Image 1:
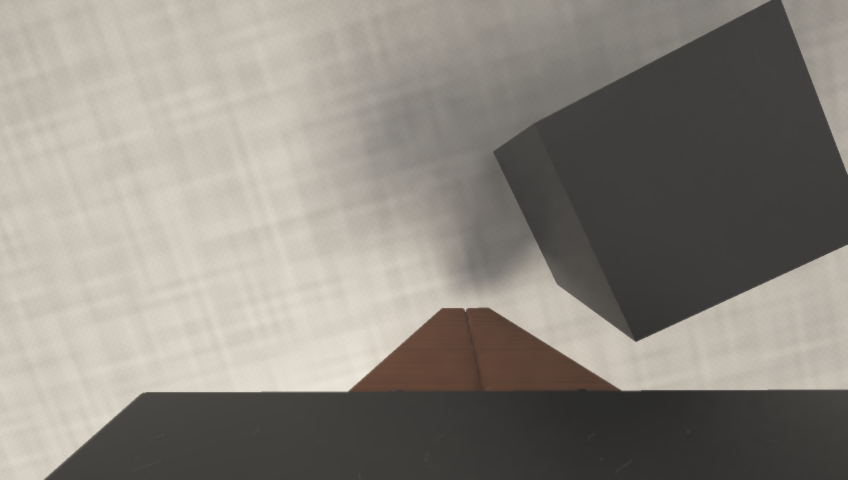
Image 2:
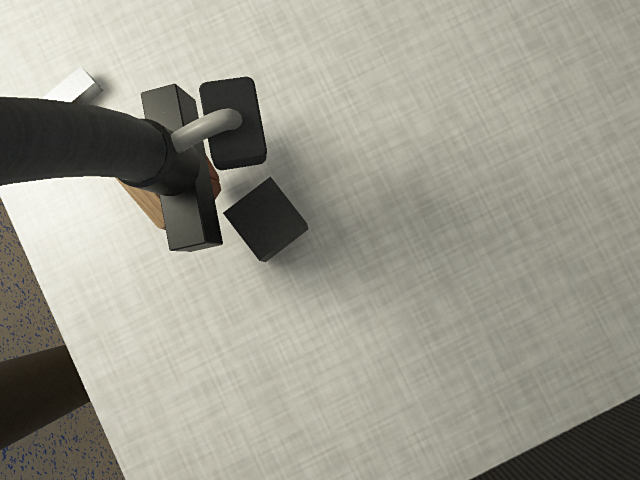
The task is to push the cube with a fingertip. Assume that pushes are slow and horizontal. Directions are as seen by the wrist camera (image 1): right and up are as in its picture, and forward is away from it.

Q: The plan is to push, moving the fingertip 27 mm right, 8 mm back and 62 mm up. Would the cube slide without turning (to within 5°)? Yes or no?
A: No

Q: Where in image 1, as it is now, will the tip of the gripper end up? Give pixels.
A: (555, 126)

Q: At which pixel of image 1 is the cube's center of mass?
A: (635, 182)

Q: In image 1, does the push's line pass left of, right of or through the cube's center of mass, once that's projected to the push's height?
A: Left of it

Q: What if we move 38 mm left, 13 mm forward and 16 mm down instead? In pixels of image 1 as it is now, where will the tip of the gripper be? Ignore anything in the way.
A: (356, 360)
